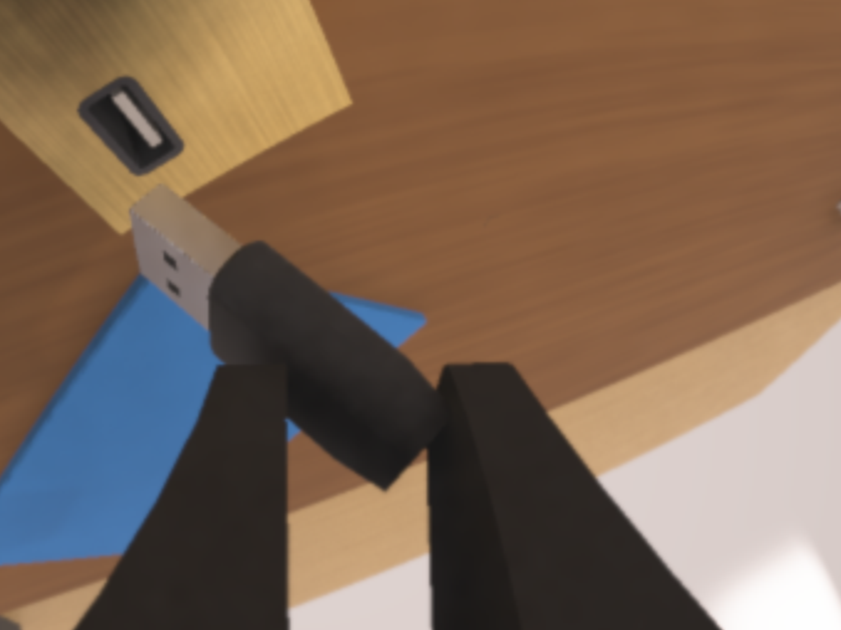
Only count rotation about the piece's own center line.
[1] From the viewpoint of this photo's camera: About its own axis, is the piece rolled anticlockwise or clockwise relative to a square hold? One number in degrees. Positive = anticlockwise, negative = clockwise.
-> -7

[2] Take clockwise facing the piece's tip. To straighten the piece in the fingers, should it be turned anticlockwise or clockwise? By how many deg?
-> 7° clockwise
